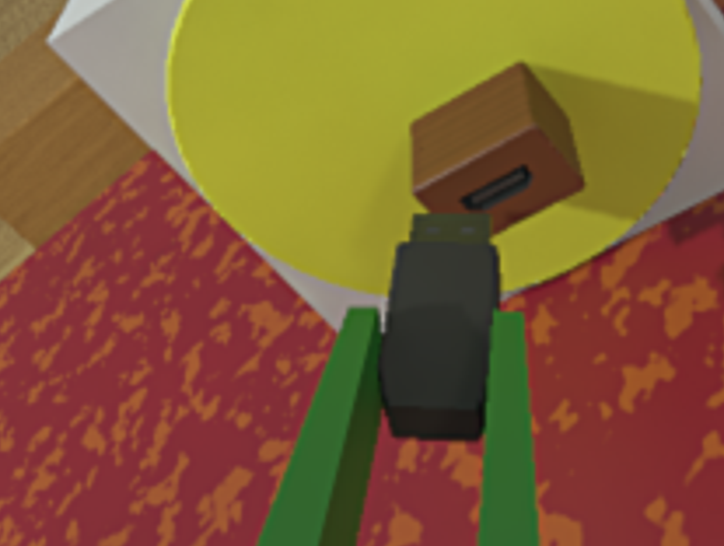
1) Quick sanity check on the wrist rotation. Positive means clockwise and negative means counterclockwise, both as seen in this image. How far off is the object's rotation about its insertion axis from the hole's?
29°
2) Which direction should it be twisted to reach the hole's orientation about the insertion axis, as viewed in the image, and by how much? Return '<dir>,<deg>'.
counterclockwise,29
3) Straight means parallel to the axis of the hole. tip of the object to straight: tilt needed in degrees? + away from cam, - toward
-3°
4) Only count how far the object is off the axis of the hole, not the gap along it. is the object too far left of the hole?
yes
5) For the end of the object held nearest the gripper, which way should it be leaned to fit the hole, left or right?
right
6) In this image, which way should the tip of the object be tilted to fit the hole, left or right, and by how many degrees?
Left, 7 degrees
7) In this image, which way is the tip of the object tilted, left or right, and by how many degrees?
Right, 7 degrees
